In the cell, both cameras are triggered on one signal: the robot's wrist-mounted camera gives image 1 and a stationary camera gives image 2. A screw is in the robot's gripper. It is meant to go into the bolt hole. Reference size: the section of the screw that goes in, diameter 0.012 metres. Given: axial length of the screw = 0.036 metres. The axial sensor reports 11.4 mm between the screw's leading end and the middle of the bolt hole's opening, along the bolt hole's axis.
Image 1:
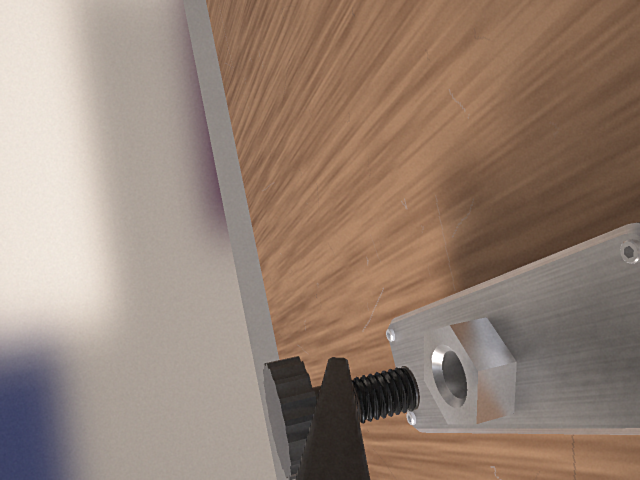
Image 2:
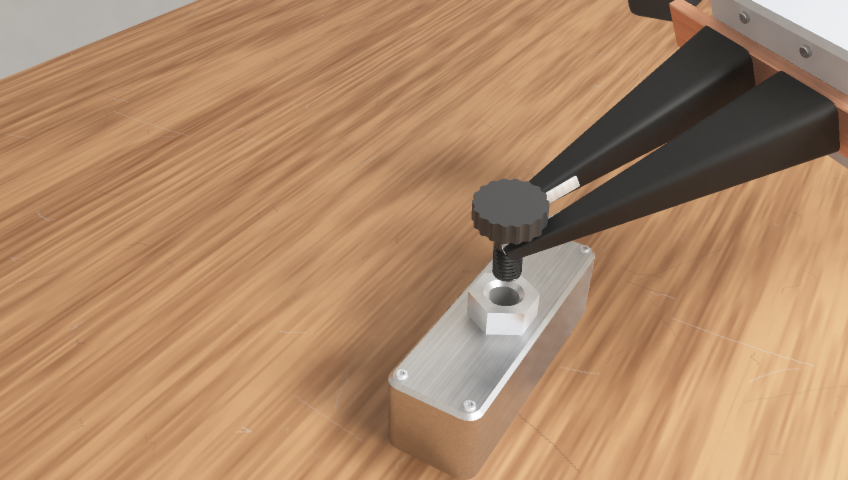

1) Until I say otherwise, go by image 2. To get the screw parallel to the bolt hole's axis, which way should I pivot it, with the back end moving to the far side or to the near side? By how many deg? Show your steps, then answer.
If it were straight, the screw would be seen about 52° from end-on
It's seen about 46° from end-on
Its back end leans 52 - 46 = 6° to the near side, so its leading end points to the far side
Answer: 6 degrees to the far side

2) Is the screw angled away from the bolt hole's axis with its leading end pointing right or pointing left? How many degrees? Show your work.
Leading end at (506, 272)
30 mm back along its center line: (509, 215)
If it were straight, that would be at (513, 210)
The difference has a component of 3.3 px left
At about 2.65 px/mm, that's 3.3 / 2.65 = 1.2 mm
Its back end leans asin(1.2 / 30) = 2° that way, so its leading end points right
Answer: 2 degrees right

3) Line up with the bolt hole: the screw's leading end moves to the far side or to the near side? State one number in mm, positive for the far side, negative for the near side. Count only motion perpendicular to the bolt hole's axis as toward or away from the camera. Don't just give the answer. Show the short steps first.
Image 2: leading end at (506, 272), bolt hole at (504, 292)
Image 1: leading end at (411, 387), bolt hole at (448, 376)
Let g be the gap along the axis, d the offset away from image 2's camera, and s the offset to the right in image 2
s ≈ 0.3 mm
In image 2 it looks 8.2 mm out along the axis: 0.77 g + 0.64 d = 8.2
In image 1 it looks 10.3 mm out along the axis: 0.87 g - 0.46 d - 0.17 s = 10.3
Solving: g = 11.4 mm, d = -0.9 mm
Answer: 0.9

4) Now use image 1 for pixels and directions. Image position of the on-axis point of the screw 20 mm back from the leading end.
(338, 405)

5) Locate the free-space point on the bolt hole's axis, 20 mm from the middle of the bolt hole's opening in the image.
(382, 392)

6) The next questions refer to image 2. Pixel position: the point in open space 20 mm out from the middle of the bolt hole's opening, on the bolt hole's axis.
(508, 253)

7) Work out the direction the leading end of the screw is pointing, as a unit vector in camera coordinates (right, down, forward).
[0.03, 0.75, 0.67]

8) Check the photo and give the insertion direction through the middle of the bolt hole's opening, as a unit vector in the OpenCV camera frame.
[-0.02, 0.81, 0.59]

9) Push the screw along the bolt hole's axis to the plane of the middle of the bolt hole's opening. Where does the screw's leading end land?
(504, 294)

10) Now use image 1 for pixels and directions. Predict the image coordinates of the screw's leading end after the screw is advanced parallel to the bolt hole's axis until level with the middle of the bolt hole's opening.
(448, 378)

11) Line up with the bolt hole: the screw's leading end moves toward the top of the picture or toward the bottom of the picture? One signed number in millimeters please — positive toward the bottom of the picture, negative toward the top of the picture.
-0.5

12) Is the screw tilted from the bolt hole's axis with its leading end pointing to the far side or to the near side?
Near side

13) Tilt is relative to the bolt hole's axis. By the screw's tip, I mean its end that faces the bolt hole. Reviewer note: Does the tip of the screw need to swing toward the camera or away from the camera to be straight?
The tip needs to swing 6° away from the camera.
